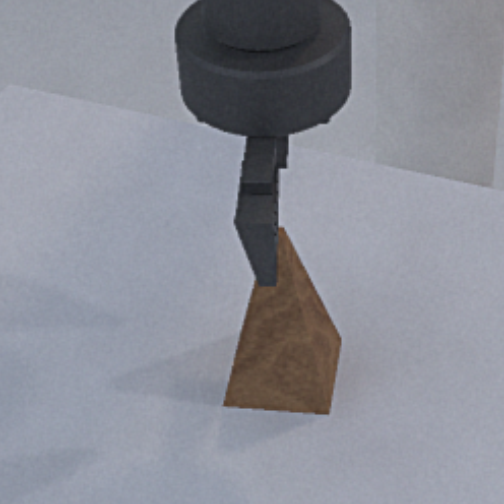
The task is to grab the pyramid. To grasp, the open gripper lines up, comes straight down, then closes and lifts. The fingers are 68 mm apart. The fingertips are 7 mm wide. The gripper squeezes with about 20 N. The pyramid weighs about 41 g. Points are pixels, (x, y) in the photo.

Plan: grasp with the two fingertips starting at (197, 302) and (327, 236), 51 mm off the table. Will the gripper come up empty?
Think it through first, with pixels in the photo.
Way in: clear.
The fingers overlap it by 14 mm from their tips.
They meet a corner or a slope.
That's too steep for friction to hold.
Answer: Yes.
